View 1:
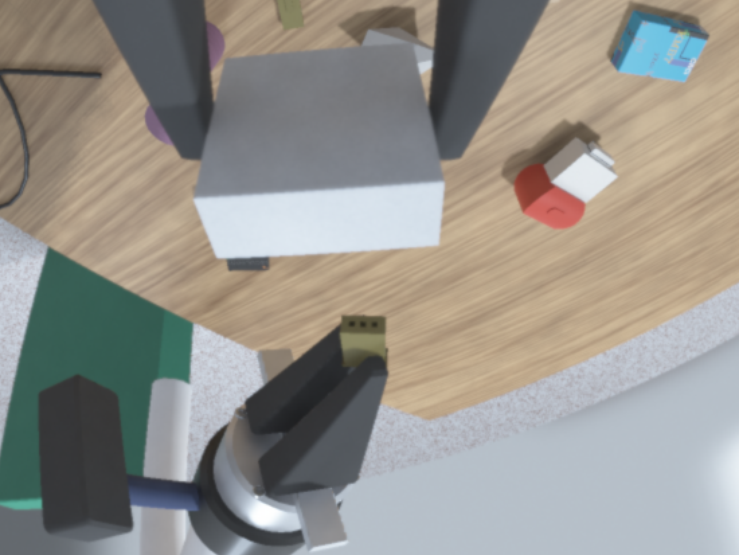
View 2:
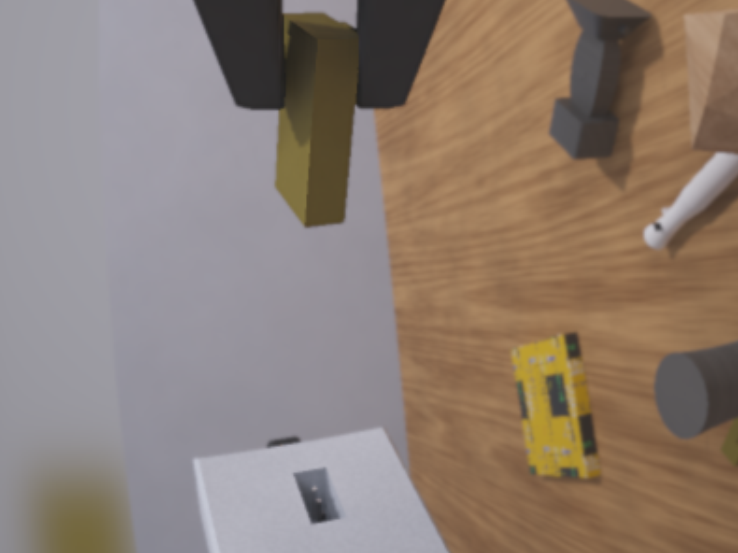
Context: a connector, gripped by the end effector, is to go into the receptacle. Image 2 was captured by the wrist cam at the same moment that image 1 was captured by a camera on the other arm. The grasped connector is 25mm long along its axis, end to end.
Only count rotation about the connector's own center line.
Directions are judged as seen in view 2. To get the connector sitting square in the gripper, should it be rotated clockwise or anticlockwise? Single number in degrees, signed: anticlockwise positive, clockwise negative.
-21
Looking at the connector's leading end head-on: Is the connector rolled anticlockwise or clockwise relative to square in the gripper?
Clockwise
